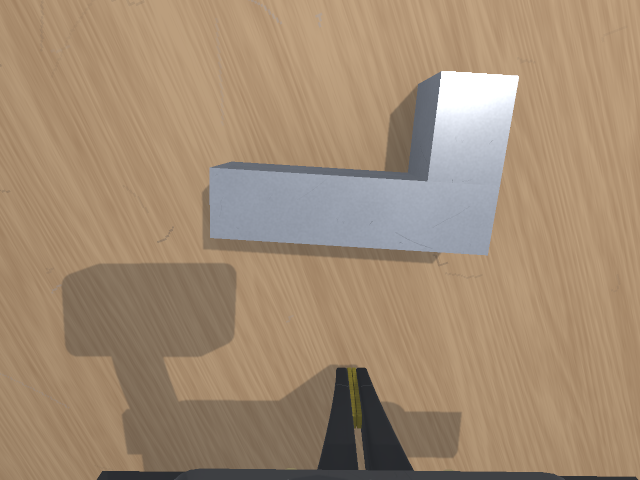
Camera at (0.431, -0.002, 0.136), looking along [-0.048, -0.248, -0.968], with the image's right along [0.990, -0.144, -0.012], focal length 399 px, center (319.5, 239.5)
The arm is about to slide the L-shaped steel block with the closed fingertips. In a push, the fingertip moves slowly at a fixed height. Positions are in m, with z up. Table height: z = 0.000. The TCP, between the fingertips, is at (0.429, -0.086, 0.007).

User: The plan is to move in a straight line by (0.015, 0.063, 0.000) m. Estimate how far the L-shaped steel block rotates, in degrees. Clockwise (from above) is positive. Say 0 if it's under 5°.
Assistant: 0

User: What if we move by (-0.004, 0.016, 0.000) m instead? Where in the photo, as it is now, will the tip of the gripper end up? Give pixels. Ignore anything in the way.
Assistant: (334, 335)
